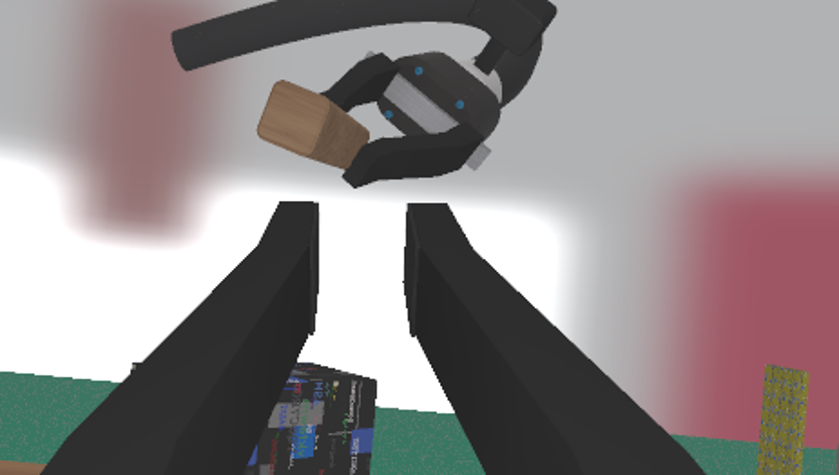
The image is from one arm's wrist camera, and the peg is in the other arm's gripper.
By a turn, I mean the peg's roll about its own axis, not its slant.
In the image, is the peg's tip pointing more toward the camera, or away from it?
Toward

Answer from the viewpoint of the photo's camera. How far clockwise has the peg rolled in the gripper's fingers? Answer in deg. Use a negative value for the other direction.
-18

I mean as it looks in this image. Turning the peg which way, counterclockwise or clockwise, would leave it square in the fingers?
Clockwise
